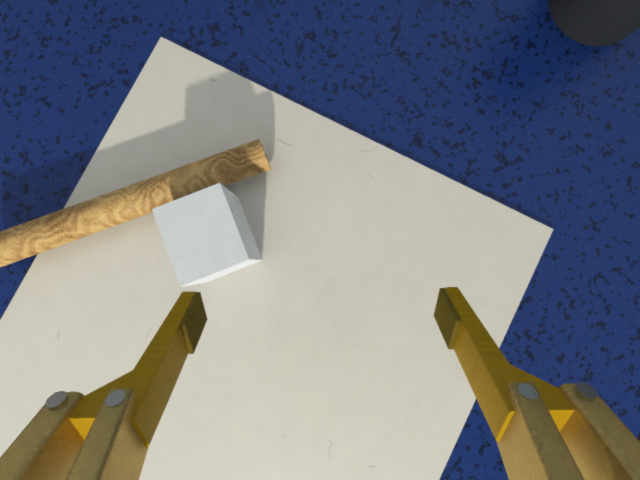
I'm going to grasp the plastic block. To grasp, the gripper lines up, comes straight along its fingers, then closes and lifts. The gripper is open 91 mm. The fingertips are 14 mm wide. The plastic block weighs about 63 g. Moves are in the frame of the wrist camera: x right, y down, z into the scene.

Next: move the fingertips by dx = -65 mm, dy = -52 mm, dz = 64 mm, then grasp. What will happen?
It's held firmly, and lifts cleanly.

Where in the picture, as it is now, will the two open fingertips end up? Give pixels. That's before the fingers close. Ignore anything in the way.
(133, 194) and (287, 192)

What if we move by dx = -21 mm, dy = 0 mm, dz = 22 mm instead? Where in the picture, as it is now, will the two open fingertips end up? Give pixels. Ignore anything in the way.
(175, 295) and (373, 292)

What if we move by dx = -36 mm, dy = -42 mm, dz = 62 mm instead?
(180, 212) and (335, 209)

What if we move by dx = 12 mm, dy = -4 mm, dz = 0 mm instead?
(234, 294) and (466, 291)
